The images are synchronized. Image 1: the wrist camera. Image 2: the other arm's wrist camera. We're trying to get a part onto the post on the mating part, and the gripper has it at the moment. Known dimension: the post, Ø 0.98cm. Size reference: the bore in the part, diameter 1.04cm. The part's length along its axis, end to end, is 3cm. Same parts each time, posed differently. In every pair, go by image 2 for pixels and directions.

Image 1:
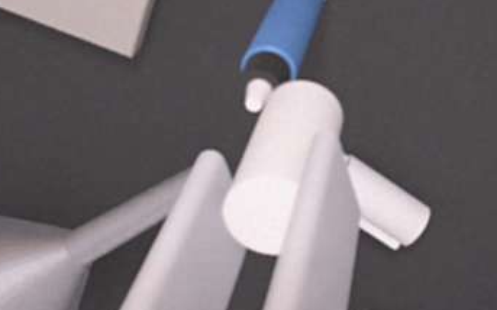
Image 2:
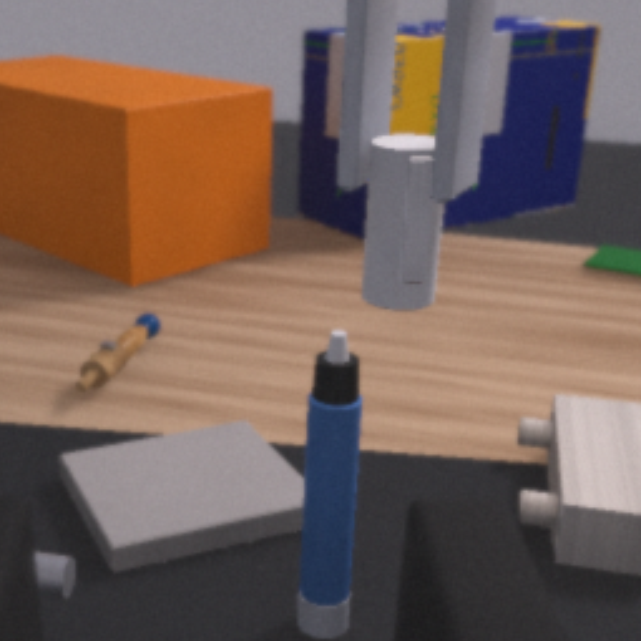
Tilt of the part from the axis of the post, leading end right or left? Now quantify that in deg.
0.0°
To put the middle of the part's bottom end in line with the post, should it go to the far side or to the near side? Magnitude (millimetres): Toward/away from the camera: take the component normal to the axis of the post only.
3.8 mm to the far side
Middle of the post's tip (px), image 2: [338, 333]

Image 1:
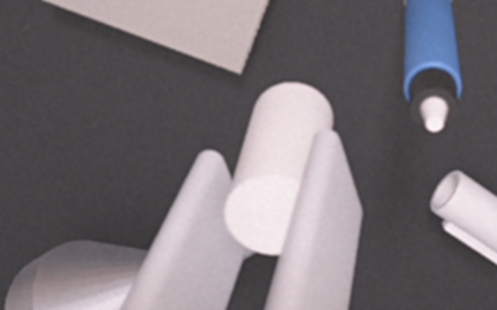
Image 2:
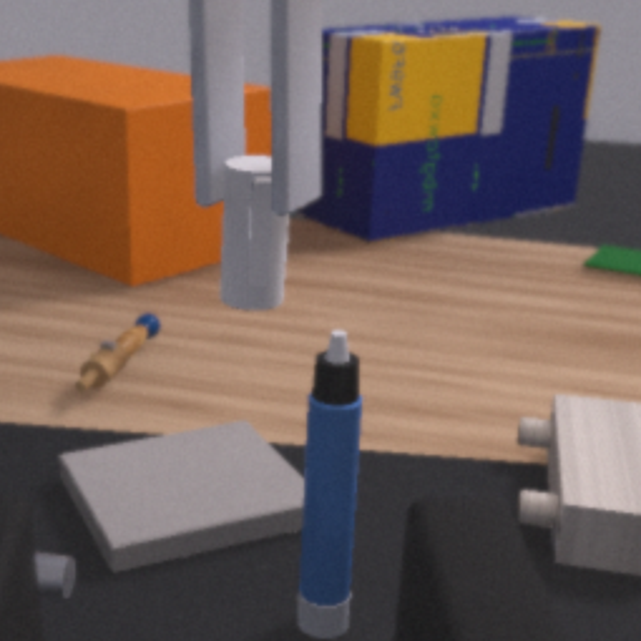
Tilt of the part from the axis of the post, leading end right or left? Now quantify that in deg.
2.0° left
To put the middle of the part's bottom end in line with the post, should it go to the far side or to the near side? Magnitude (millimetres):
17.1 mm to the near side
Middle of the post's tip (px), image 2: [338, 333]

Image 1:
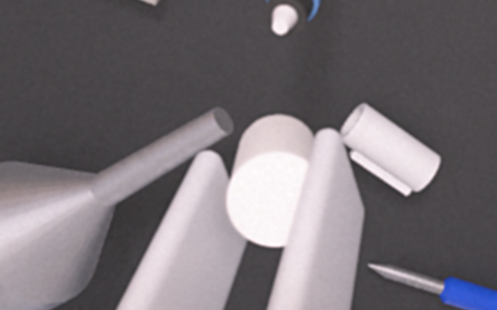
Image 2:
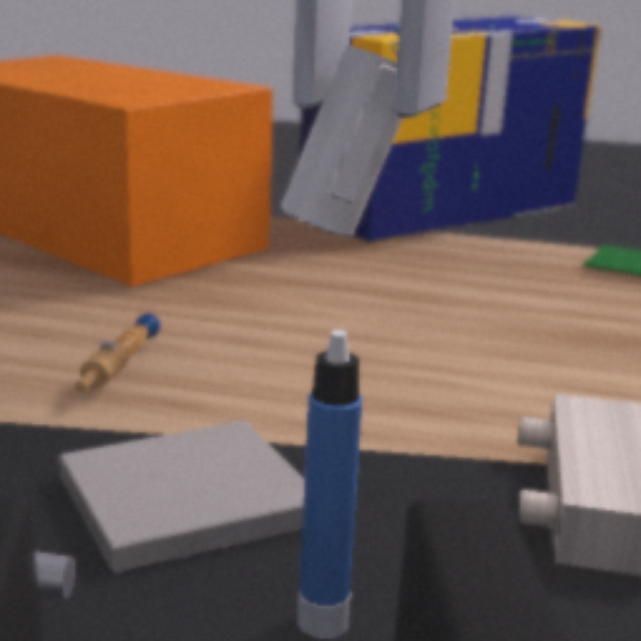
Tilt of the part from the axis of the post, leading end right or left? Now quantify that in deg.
20.0° left
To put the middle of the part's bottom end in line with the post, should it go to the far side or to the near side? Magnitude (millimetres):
12.6 mm to the far side
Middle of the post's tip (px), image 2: [338, 333]

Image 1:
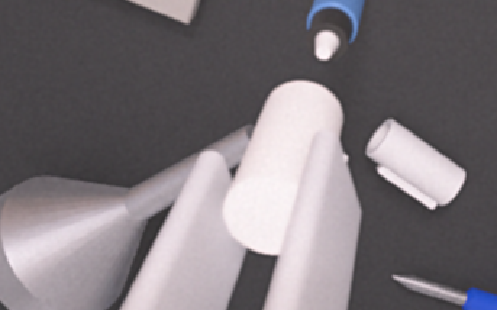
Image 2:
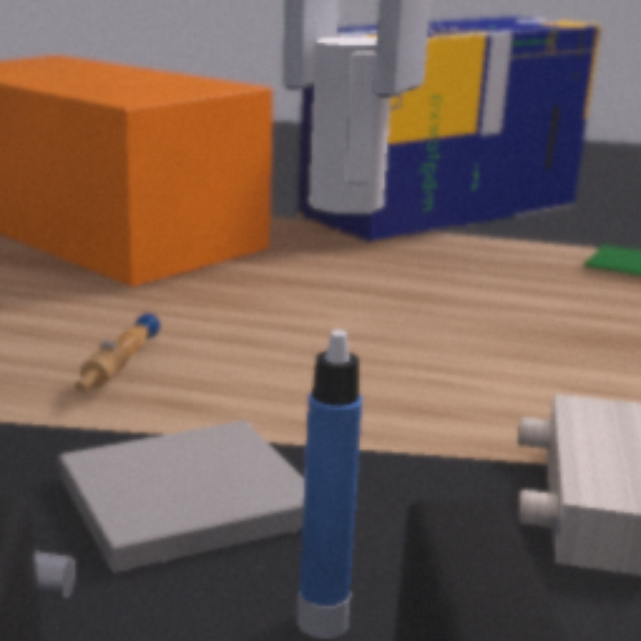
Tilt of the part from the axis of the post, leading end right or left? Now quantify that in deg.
0.0°
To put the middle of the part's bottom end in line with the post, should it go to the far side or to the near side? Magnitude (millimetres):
0.0 mm
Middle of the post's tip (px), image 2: [338, 333]

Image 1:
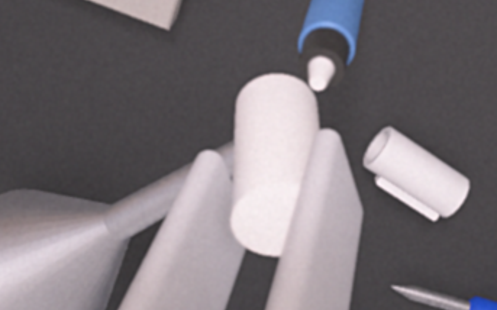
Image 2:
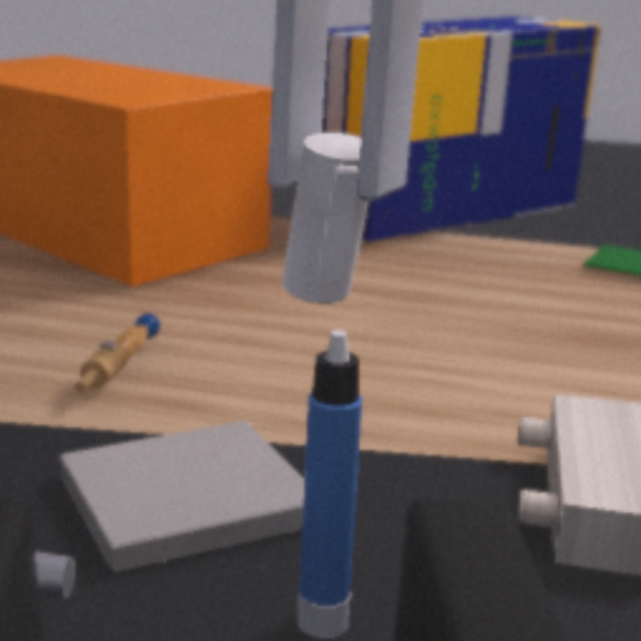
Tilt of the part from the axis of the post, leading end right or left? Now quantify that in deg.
7.0° left
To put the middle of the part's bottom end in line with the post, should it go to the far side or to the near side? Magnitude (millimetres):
3.5 mm to the near side
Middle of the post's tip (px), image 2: [338, 333]

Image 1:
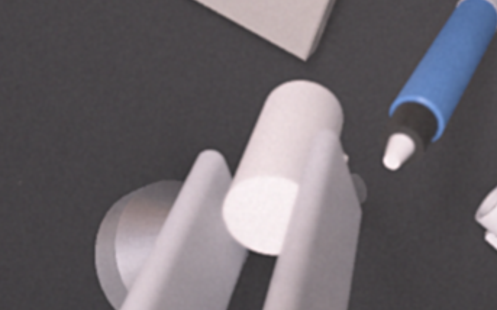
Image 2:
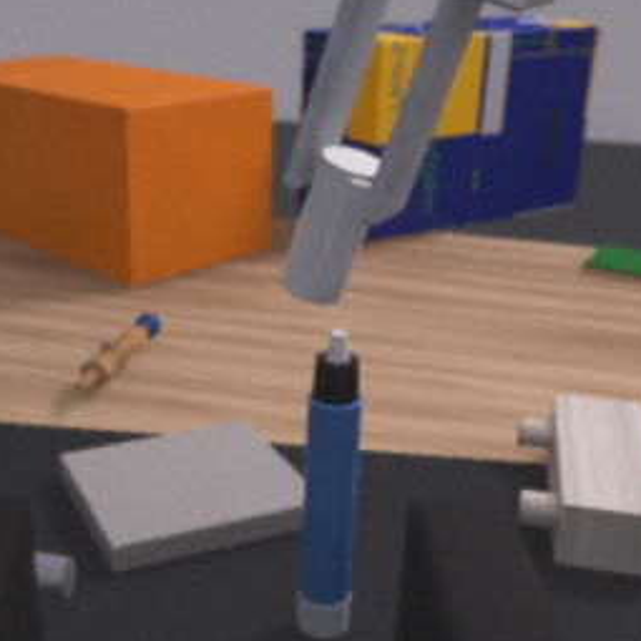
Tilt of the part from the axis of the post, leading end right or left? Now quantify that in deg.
15.5° left
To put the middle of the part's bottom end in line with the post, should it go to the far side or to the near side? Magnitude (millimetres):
16.5 mm to the near side
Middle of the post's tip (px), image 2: [338, 333]
